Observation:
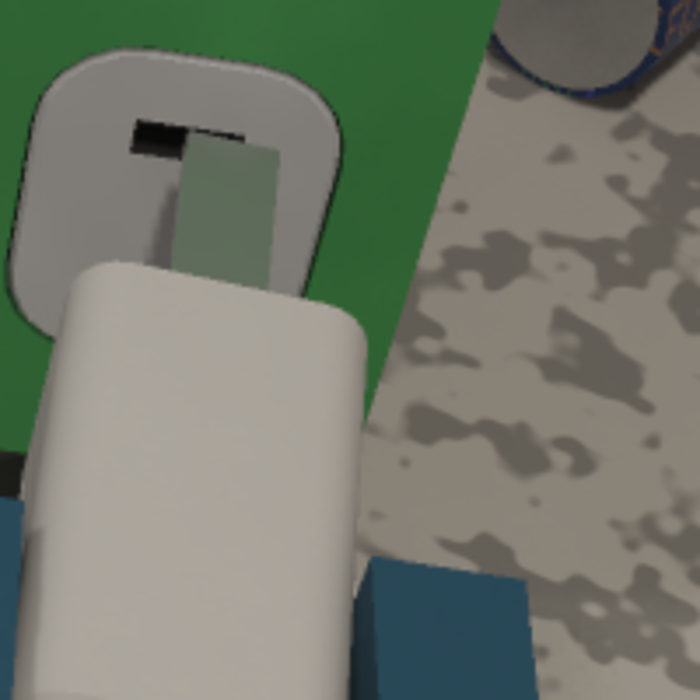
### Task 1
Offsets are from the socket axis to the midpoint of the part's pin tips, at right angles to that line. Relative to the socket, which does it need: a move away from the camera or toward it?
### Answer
away
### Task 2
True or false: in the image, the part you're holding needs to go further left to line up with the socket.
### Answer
True
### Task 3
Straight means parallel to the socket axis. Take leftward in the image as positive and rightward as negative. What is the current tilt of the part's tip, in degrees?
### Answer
-4.4°
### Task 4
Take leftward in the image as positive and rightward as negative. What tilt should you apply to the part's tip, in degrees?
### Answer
4.4°
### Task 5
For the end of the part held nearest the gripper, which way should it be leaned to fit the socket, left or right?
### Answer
right
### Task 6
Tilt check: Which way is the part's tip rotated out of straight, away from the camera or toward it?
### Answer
The tip is rotated 1.8° toward the camera.
